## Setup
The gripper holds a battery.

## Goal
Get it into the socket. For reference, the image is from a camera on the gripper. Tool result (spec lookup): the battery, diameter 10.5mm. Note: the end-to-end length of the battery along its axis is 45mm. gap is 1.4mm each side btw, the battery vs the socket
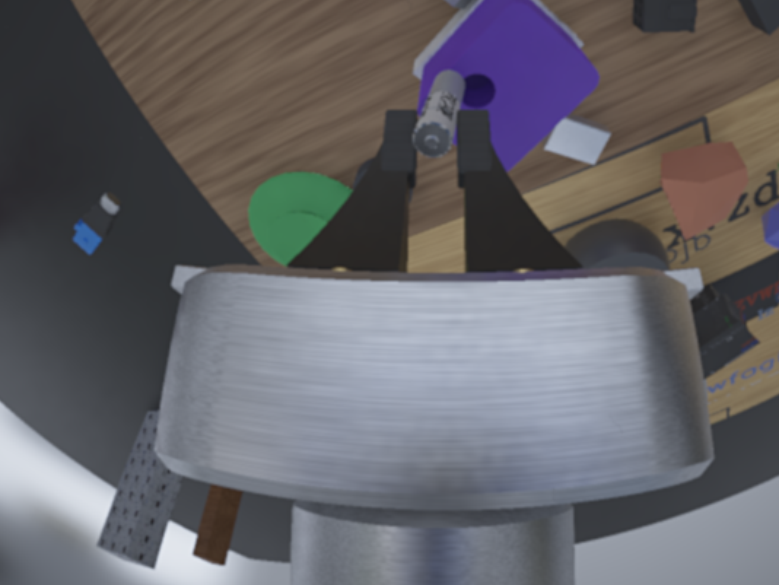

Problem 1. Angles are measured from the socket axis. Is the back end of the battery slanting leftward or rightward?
It slants leftward.

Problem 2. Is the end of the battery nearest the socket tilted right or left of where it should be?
right

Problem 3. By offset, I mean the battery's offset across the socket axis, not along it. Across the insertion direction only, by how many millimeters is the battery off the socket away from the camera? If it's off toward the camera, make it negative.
-4 mm

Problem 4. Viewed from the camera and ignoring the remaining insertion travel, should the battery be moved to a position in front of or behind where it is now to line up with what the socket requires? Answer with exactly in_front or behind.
behind

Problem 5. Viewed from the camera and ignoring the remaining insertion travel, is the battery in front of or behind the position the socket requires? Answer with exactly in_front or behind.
in_front

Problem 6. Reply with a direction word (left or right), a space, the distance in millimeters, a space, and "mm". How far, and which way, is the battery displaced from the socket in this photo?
left 9 mm

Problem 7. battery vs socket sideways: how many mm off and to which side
9 mm, left

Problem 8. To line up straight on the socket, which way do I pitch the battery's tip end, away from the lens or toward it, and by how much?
Toward the lens, 3°

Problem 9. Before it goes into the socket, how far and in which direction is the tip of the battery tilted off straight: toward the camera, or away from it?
3° away from the camera

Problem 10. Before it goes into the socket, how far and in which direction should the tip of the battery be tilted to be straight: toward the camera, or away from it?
3° toward the camera
